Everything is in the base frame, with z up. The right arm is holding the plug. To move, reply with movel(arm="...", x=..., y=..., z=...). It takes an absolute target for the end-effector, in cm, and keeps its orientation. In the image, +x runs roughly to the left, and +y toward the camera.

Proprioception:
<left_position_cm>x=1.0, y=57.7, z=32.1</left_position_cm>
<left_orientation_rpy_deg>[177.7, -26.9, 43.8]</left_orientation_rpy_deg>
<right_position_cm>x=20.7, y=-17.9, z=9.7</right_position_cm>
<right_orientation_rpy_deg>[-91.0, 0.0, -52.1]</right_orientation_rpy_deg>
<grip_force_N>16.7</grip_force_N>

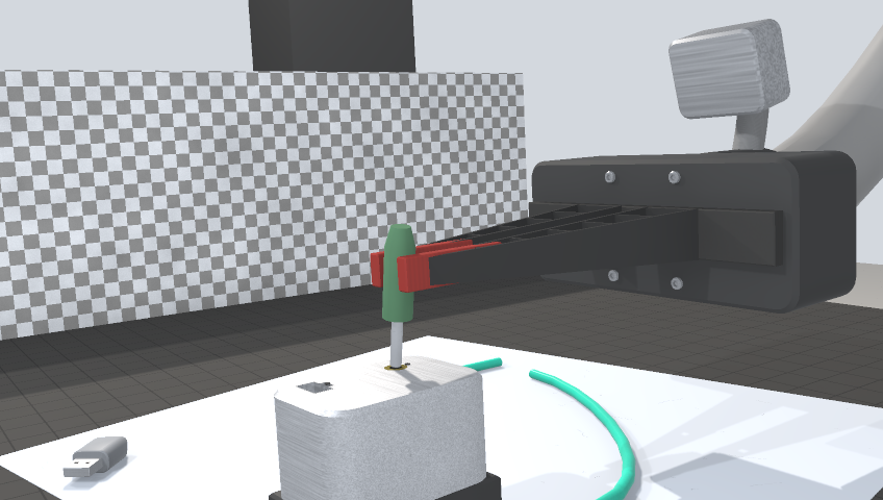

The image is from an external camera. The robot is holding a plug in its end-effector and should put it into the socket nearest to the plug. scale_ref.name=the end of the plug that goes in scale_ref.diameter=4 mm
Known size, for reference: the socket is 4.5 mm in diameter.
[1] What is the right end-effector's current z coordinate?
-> 9.7 cm
